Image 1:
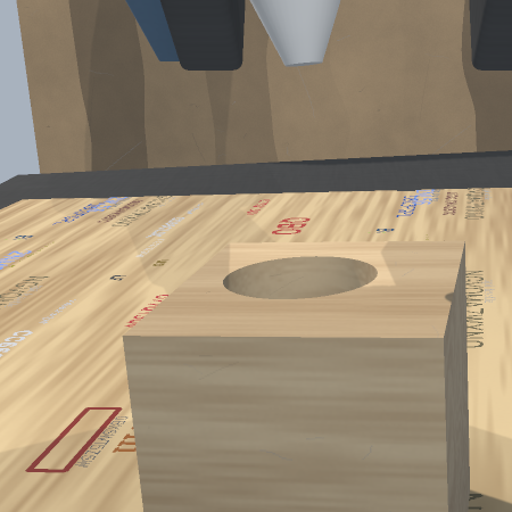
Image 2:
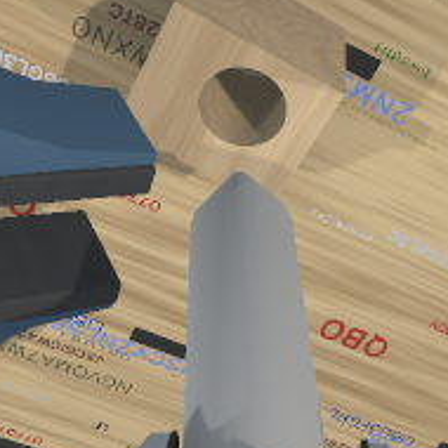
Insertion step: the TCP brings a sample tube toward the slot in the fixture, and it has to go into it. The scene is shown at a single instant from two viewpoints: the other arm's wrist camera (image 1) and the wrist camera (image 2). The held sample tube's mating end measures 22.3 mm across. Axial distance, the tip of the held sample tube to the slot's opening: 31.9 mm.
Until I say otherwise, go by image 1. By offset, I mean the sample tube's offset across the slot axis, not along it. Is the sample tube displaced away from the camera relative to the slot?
Yes
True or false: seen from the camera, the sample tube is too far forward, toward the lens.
False
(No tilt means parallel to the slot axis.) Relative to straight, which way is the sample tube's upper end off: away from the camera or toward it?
Its upper end is off away from the camera.
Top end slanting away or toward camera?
away
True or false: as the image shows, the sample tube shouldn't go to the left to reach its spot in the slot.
False
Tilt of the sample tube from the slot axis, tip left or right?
right
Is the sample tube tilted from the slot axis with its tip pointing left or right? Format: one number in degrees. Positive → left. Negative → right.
-2
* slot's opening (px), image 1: (300, 276)
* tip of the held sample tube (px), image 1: (303, 64)
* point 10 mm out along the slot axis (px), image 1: (296, 213)
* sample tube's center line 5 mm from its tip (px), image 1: (300, 30)
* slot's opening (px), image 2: (242, 108)
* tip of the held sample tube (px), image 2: (239, 181)
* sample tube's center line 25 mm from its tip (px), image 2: (243, 243)
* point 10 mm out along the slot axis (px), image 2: (238, 125)
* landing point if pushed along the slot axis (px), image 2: (253, 119)
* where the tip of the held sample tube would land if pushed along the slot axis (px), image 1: (316, 269)
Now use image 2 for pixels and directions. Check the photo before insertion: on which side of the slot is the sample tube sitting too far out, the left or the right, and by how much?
The right, 3 mm
